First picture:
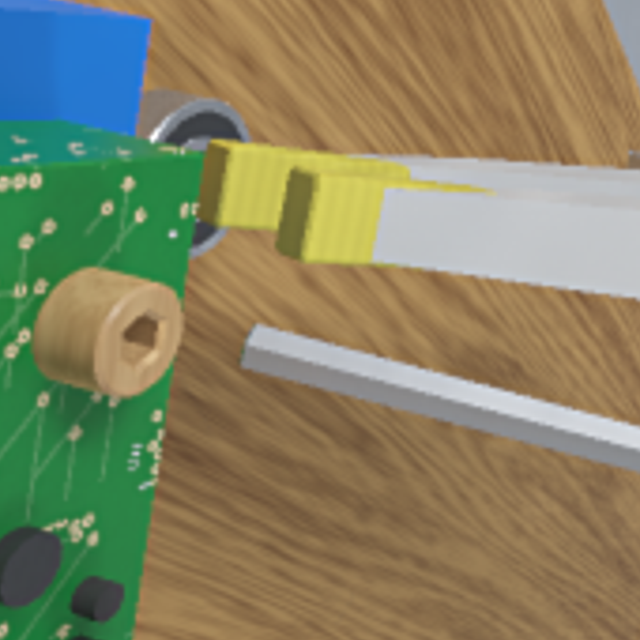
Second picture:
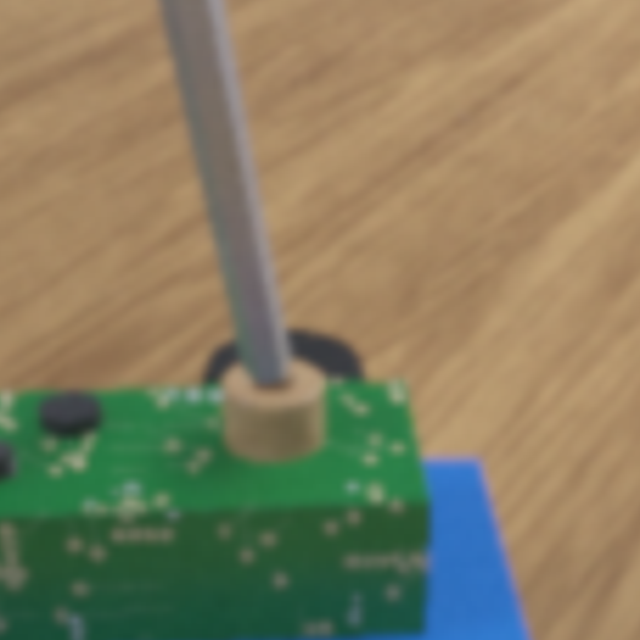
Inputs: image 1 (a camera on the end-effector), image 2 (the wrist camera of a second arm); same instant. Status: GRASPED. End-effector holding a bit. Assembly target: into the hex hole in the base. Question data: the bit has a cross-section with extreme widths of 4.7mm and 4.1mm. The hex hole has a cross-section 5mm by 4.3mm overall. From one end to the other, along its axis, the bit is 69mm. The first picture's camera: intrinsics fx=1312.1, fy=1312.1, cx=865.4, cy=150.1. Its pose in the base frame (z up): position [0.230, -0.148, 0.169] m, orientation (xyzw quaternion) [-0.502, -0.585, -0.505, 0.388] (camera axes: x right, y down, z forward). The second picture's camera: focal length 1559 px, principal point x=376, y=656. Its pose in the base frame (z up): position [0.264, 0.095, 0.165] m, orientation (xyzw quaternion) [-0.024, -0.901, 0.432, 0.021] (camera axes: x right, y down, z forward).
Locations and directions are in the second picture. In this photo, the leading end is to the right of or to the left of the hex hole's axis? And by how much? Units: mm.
0.4 mm left
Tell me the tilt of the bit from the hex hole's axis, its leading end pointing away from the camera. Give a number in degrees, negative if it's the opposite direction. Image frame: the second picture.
20
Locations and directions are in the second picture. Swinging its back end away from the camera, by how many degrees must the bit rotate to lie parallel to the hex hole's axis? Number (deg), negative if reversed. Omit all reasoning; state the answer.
20
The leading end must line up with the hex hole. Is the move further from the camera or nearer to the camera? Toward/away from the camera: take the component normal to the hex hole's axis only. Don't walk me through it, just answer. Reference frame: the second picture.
further
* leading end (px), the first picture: x=248, y=345
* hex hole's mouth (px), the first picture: x=143, y=341
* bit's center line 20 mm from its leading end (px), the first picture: x=459, y=402
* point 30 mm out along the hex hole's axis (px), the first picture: x=447, y=422
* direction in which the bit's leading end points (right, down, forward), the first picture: [-0.94, -0.30, -0.17]
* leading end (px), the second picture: x=267, y=369
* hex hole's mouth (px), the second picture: x=272, y=379
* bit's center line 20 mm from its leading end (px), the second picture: x=235, y=212
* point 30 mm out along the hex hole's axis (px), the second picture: x=264, y=83
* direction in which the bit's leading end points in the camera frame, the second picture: [0.08, 0.51, 0.86]
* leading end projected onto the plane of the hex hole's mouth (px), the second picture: x=269, y=415
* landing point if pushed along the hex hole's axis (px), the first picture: x=200, y=333
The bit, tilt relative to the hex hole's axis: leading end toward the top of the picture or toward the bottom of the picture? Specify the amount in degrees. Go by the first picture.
0 degrees
